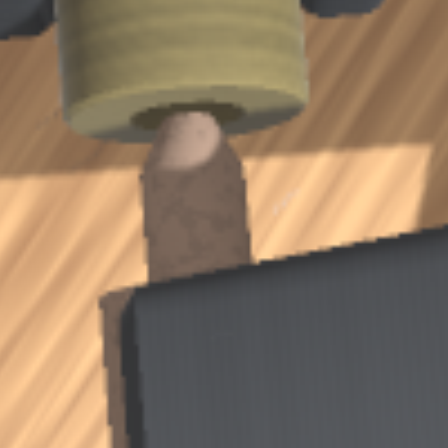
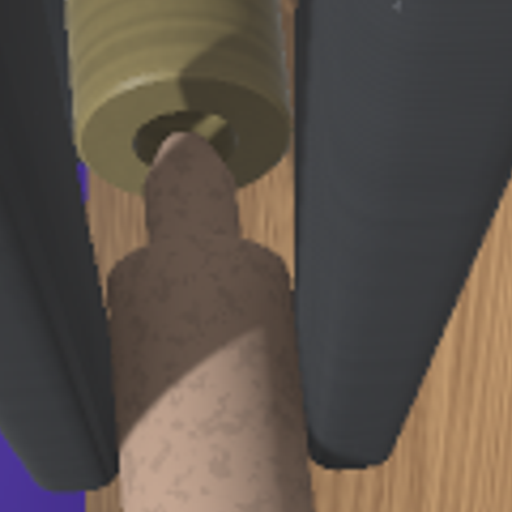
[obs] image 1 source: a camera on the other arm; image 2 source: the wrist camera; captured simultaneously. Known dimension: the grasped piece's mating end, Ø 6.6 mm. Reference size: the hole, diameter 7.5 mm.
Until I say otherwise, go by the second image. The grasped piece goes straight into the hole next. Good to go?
Yes. It's lined up and straight, so push it straight in.
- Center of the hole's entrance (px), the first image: (187, 116)
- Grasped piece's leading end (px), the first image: (187, 119)
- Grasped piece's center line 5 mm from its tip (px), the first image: (194, 196)
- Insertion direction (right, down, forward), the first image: [-0.09, -0.99, 0.13]
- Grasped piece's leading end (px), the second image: (185, 145)
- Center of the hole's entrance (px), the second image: (185, 143)
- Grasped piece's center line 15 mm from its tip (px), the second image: (203, 336)
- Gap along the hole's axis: 0.1 mm
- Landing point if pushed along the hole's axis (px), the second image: (185, 143)
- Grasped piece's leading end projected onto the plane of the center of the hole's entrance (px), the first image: (187, 116)
